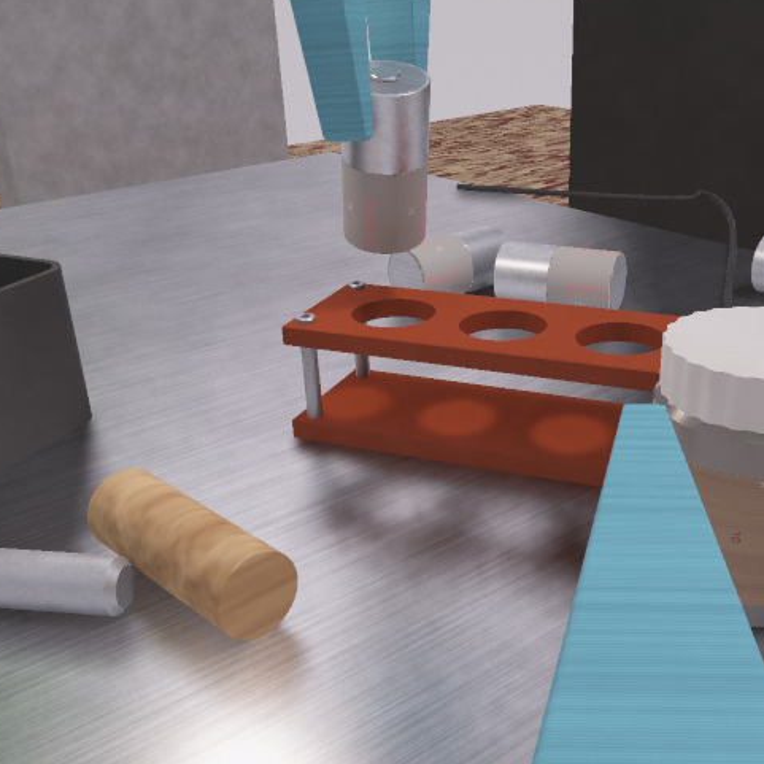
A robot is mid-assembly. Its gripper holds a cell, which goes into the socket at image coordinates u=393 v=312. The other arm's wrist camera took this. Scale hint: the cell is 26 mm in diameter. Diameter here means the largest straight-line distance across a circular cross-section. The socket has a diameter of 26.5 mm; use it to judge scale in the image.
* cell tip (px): x=384, y=233
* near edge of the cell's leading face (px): x=385, y=254
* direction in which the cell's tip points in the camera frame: [-0.06, 0.74, 0.67]
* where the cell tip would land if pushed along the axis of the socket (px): x=388, y=295
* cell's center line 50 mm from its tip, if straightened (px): x=374, y=65
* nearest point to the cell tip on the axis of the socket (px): x=390, y=248
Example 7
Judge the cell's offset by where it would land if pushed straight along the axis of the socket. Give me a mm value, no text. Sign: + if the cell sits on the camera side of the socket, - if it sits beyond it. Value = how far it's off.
-17
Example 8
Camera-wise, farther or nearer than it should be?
Farther
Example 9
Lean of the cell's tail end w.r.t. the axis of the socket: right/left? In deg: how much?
right, 3.2 deg
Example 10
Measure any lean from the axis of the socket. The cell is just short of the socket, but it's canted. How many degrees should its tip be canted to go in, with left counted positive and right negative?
-3.2°
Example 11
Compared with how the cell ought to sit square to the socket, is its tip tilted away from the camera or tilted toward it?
Away from the camera
